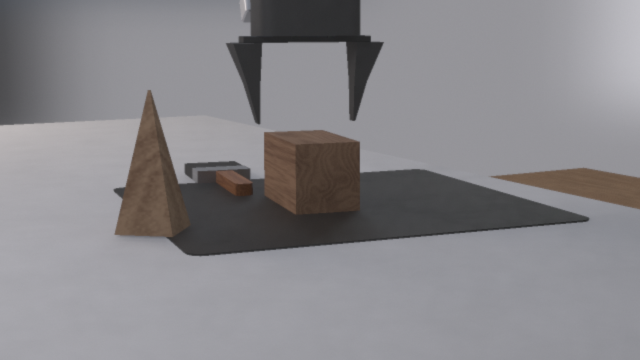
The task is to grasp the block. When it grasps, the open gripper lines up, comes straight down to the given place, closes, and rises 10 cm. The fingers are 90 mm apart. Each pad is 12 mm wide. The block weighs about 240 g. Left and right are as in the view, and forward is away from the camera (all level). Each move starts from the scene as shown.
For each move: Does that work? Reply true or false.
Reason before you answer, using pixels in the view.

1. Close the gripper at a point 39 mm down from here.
Open fingertips: (259, 165) and (351, 161)
Their height above the table: 36 mm
Way in: clear.
The fingers overlap it by 26 mm from their tips.
Width at the pads: 59 mm
Once gripped, the pads press on it head-on.
Weight: about 240 g
Center of mass: (310, 169), 6 mm horizontally from the middle of where it's gripped
The pads can hold that.
Answer: true

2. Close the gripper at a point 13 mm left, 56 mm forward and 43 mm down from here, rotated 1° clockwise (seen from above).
Open fingertips: (249, 161) and (336, 158)
Their height above the table: 32 mm
Way in: clear.
Between the pads: nothing. They close 4 mm to the side of it.
Answer: false

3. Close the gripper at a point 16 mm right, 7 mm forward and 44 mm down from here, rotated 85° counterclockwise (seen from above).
Open fingertips: (312, 161) and (334, 174)
Their height above the table: 31 mm
Way in: a finger hits the block at (339, 140).
Answer: false

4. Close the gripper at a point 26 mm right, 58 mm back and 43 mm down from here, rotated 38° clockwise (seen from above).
Open fingertips: (287, 174) and (383, 179)
Their height above the table: 32 mm
Way in: a finger hits the block at (287, 142).
Answer: false
